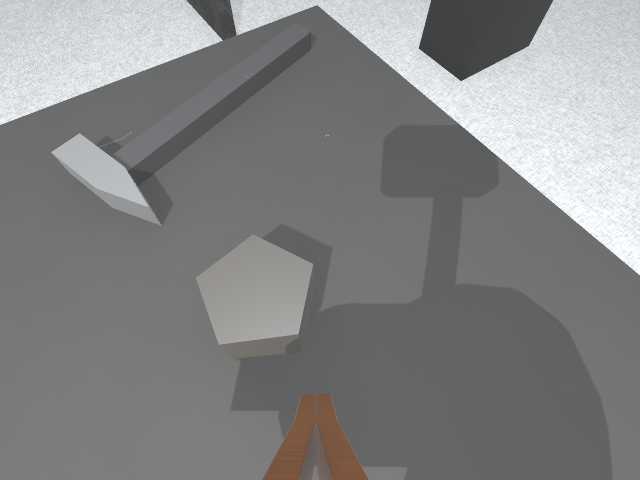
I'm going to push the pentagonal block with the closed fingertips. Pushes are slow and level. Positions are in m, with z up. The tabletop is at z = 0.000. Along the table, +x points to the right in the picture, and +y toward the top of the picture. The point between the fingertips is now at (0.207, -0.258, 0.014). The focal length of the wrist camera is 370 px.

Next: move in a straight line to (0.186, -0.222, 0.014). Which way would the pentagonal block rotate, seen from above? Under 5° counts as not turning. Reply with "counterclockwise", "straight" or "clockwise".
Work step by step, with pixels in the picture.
The push goes from (316, 412) to (275, 333).
In the picture, it goes mostly up.
The center of mass is at (261, 301).
The push's line passes through the center of mass.
Pushing up, through the center of mass, slides it with almost no turn.
Answer: straight

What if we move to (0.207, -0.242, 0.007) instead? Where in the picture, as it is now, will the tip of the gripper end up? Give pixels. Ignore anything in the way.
(316, 377)

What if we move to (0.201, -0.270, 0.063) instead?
(296, 441)
